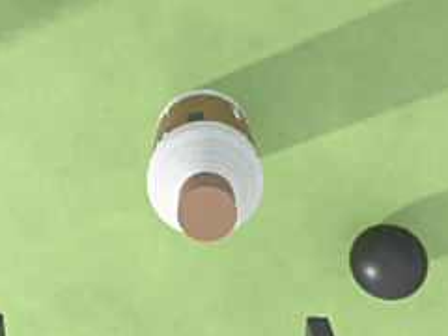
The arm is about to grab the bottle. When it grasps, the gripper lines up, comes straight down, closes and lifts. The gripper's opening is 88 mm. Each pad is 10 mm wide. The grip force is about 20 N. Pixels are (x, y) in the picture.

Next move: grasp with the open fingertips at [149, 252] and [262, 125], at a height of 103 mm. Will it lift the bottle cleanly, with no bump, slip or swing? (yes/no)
yes
